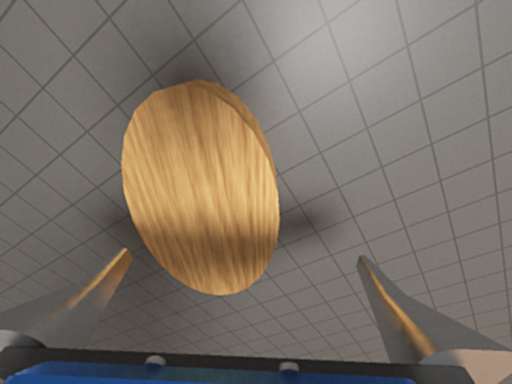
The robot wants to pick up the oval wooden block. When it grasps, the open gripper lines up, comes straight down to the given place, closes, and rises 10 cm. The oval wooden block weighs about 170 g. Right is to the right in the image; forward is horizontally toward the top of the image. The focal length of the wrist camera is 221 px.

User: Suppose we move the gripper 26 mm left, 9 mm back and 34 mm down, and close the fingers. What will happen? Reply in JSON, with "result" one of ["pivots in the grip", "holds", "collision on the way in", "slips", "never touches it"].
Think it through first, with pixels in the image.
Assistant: Open fingertips: (122, 222) and (291, 226)
Their height above the table: 23 mm
Way in: clear.
The fingers overlap it by 5 mm from their tips.
Width at the pads: 86 mm
Once gripped, the pads press on it about 5° from head-on.
Weight: about 170 g
Center of mass: (210, 206), 8 mm horizontally from the middle of where it's gripped
The pads can hold that.
Answer: {"result": "holds"}
